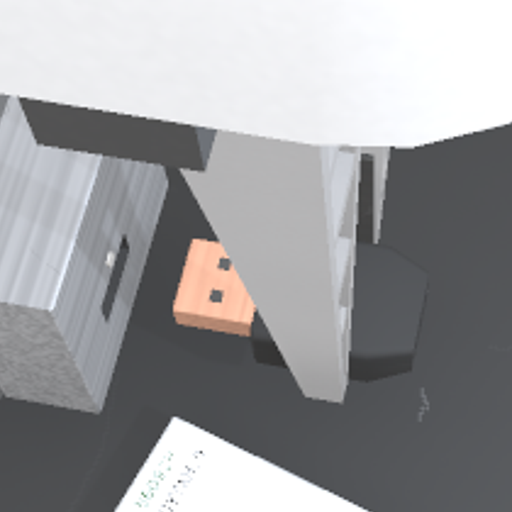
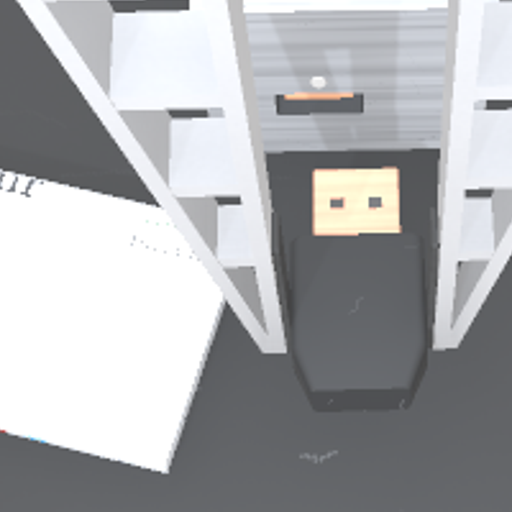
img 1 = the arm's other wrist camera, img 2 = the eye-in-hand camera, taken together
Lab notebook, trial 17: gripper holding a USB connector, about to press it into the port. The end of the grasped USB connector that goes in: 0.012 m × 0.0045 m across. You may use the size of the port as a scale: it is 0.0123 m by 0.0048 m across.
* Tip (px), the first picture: (184, 280)
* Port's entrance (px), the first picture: (115, 278)
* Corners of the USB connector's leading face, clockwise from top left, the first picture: (192, 237), (195, 252), (176, 324), (171, 310)
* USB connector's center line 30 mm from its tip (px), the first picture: (387, 316)
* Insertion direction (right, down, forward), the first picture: [-0.98, -0.18, 0.09]
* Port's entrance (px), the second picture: (319, 104)
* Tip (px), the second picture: (355, 176)
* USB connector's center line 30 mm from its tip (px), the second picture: (360, 367)
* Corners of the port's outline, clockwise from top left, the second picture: (274, 94), (363, 92), (363, 113), (276, 115)
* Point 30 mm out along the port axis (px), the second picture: (322, 294)
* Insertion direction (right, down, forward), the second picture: [-0.02, -0.93, 0.36]
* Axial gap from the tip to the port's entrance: 7.7 mm
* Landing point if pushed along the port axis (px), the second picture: (354, 131)
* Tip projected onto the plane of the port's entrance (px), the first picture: (132, 271)
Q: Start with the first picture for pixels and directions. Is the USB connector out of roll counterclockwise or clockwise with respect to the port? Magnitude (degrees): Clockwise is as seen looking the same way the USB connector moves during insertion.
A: Counterclockwise, 1°
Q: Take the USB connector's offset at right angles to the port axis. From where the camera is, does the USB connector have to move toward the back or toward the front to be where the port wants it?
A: front
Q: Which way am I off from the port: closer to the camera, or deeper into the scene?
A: Deeper into the scene.
